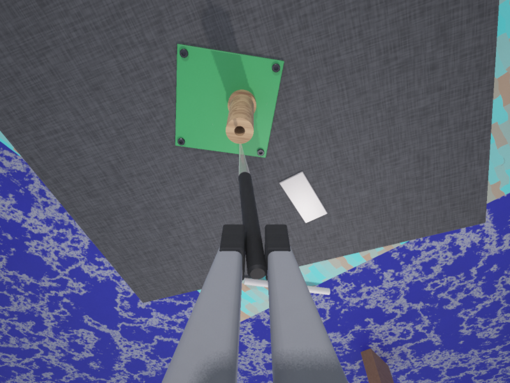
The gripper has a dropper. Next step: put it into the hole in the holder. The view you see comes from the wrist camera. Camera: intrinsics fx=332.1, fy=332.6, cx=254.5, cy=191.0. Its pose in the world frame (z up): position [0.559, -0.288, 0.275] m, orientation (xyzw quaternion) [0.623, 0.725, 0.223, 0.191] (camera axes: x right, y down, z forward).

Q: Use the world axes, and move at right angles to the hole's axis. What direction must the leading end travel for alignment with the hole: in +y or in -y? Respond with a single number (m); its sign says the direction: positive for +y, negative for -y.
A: -0.0017
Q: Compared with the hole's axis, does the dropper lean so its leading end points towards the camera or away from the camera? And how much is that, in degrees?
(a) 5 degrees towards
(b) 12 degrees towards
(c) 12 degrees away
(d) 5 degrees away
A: d
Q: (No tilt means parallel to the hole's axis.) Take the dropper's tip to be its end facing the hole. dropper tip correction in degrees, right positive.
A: 5
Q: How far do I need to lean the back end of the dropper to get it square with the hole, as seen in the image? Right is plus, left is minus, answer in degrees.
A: -5°
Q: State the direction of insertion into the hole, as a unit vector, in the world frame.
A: [0.00, 0.00, -1.00]
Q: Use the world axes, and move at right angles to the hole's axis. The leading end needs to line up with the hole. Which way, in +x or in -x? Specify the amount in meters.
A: -x, 0.0076 m
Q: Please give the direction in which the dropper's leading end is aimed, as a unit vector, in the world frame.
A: [0.08, -0.08, -0.99]
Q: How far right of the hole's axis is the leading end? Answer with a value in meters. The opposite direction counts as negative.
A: 0.0014
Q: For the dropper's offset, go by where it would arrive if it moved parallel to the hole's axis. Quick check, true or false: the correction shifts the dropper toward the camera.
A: True
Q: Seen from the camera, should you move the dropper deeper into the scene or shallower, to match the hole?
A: Shallower
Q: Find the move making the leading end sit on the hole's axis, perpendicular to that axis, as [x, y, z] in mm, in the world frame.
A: [-7.6, -1.7, 0.0]
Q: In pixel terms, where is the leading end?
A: (240, 144)
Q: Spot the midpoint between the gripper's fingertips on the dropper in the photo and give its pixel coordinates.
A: (255, 239)
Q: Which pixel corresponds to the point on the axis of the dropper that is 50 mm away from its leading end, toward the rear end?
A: (244, 177)
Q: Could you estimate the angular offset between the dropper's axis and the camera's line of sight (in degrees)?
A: 22 degrees
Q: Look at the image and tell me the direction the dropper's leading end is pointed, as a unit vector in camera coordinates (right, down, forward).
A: [-0.09, -0.50, 0.86]
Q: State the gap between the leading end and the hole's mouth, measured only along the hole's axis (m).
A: 0.0050 m
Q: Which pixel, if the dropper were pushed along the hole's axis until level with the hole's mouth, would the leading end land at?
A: (240, 141)
